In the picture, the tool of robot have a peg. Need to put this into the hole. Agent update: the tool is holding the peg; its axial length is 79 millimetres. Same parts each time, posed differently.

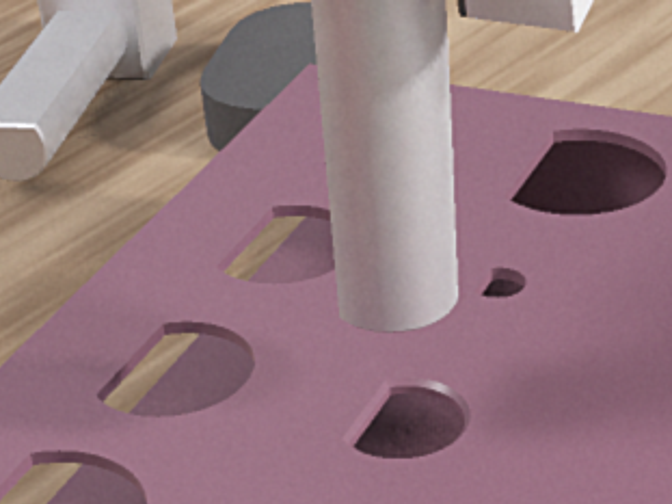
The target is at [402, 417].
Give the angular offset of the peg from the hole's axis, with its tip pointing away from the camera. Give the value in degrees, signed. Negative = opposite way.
0

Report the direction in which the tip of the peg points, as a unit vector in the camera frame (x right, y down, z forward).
[0.06, 0.77, 0.64]

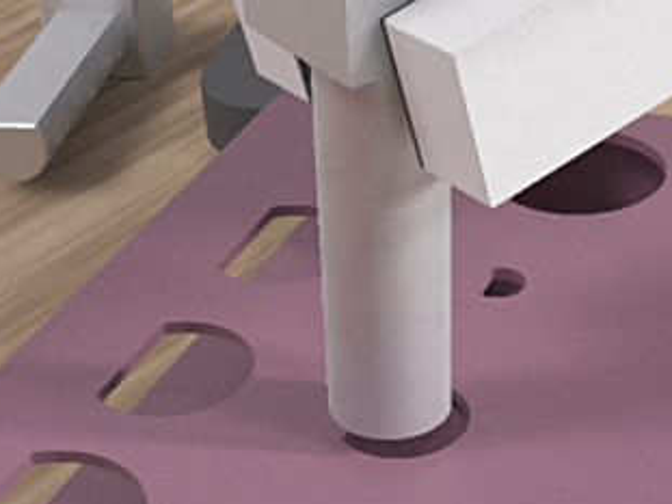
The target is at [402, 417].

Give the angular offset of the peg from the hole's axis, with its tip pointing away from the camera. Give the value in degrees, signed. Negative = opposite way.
-1

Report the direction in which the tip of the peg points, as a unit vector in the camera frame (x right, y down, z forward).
[0.02, 0.79, 0.62]

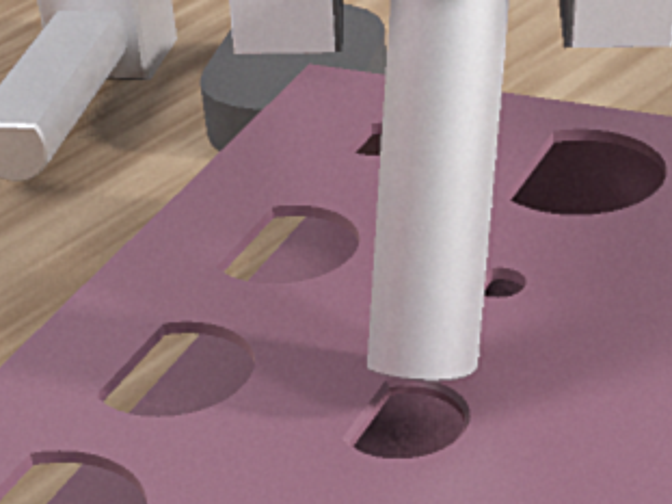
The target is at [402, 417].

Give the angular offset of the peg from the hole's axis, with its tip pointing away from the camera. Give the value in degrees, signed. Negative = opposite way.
-18

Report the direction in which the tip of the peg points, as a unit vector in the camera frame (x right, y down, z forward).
[-0.07, 0.93, 0.37]

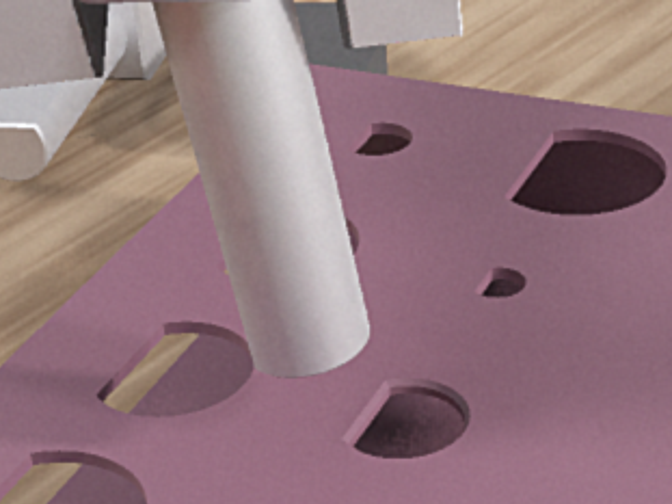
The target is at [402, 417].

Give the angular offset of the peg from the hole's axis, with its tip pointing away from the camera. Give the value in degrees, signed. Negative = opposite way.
-2

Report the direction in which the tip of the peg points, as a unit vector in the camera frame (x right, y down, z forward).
[0.19, 0.77, 0.61]

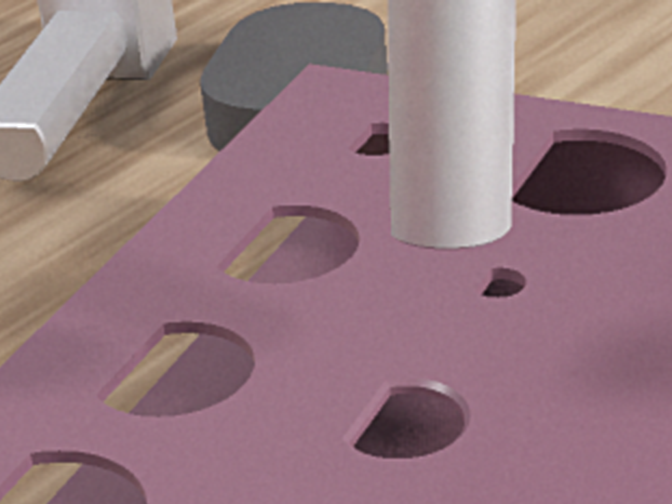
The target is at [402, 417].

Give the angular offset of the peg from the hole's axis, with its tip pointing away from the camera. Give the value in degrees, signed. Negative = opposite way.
-9

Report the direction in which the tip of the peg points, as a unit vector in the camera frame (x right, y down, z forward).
[0.02, 0.86, 0.51]

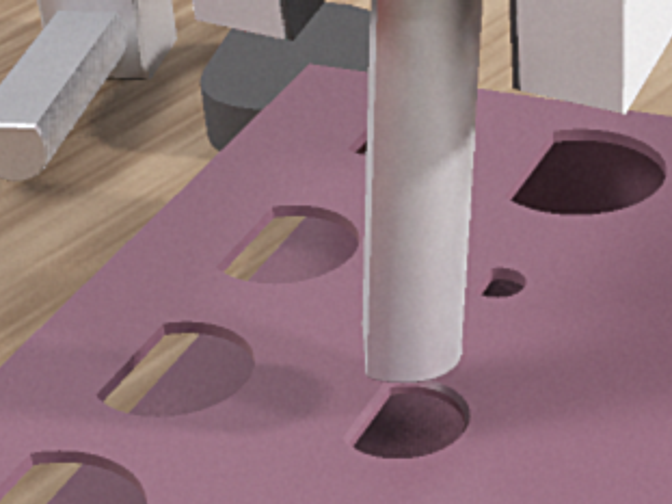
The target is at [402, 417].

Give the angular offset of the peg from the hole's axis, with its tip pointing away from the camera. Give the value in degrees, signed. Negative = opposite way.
-3

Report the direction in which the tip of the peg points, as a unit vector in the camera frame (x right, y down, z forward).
[-0.03, 0.81, 0.59]

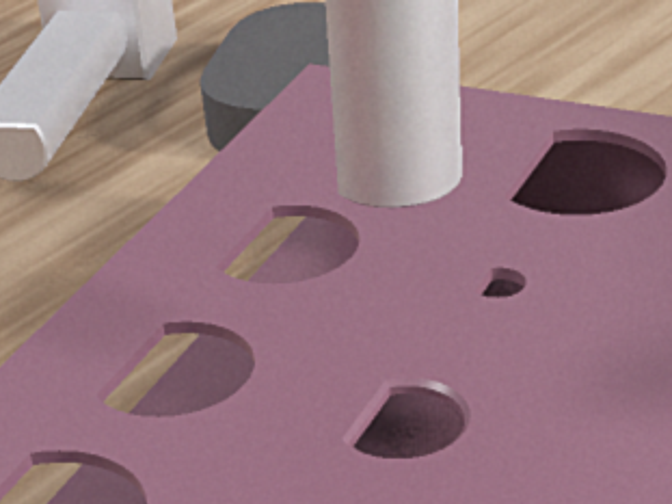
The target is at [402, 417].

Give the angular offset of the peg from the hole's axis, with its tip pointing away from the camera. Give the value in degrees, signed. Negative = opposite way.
-3

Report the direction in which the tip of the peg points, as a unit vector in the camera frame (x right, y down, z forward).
[0.04, 0.80, 0.60]

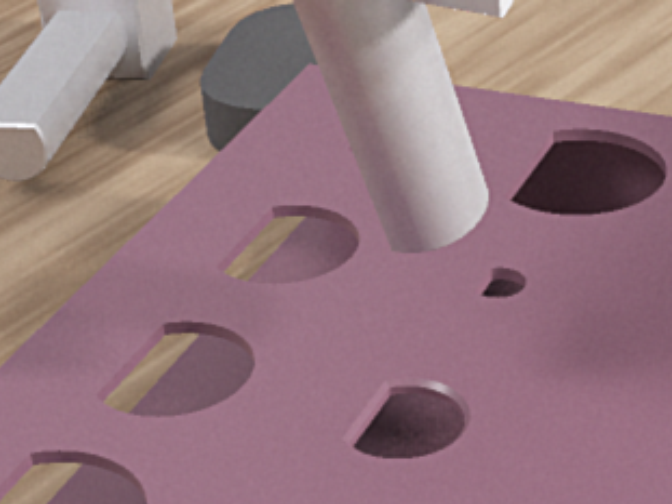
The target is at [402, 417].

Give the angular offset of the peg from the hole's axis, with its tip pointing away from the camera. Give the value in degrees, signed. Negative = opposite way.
+10

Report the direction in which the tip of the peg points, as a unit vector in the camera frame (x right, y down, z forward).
[0.29, 0.62, 0.73]
